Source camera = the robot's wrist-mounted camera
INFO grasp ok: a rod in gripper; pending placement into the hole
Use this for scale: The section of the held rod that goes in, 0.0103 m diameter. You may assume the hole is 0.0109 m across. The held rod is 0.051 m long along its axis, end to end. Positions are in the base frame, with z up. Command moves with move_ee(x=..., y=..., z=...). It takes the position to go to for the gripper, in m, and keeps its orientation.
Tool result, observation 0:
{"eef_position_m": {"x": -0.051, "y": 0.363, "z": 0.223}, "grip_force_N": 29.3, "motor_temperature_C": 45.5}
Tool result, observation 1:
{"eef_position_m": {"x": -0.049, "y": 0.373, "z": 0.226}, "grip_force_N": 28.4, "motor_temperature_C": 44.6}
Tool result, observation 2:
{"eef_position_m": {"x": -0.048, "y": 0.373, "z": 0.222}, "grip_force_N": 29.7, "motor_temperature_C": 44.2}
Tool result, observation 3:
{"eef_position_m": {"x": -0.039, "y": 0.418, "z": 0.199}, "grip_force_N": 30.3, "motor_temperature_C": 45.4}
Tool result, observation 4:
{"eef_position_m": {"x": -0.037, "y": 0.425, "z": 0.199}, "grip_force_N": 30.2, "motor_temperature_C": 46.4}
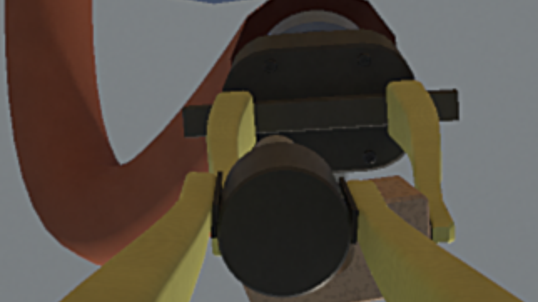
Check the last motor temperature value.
46.4 C
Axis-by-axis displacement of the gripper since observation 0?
{"x": 0.014, "y": 0.062, "z": -0.024}
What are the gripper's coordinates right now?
{"x": -0.037, "y": 0.425, "z": 0.199}
